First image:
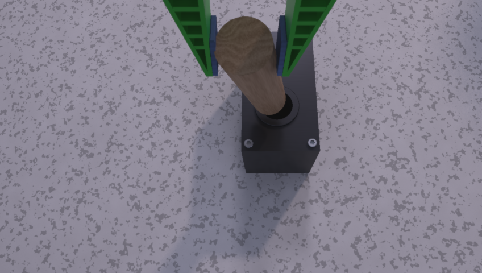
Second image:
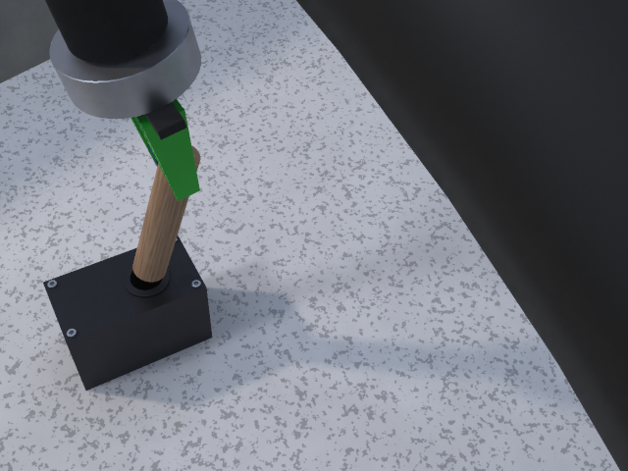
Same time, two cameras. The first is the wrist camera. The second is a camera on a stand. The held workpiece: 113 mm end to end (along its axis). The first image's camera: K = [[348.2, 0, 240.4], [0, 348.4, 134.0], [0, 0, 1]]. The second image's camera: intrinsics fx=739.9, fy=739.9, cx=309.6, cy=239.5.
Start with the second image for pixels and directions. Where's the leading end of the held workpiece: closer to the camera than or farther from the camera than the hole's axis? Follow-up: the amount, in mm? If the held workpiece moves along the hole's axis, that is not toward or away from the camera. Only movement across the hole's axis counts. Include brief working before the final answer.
The second image: tip at (149, 268), hole at (146, 276)
The first image: tip at (269, 98), hole at (276, 105)
Let g be the gap along the axis, d the offset away from the second image's camera, and s the offset to the right in the second image
s ≈ 3.3 mm
In the second image it looks 5.2 mm out along the axis: 0.6 g + 0.8 d = 5.2
In the first image it looks -5.8 mm across the axis (right is positive): 0.99 d - 0.1 s = -5.8
Solving: g = 16.0 mm, d = -5.5 mm
Final answer: 5.5 mm closer
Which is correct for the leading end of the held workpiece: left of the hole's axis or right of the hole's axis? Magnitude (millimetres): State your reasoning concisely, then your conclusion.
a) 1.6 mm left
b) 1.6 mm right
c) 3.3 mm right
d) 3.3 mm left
Tip at (149, 268), hole at (146, 276)
Gap along the axis ≈ 15.9 mm
Pushed straight in, it lands at (152, 281)
Its miss has a component of 4.7 px right
Scale that way ≈ 1.43 px/mm
Offset = 4.7 / 1.43 = 3.3 mm
Final answer: c
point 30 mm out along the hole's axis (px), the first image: (278, 86)
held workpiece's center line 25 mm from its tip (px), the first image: (265, 91)
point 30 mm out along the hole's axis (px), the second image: (140, 251)
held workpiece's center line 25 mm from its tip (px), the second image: (155, 246)
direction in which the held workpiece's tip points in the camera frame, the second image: [-0.32, 0.62, 0.71]
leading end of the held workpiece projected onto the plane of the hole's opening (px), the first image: (268, 107)
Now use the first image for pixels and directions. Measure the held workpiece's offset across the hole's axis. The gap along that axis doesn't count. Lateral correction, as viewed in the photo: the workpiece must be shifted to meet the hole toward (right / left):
Right
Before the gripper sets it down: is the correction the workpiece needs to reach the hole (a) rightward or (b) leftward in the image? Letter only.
a
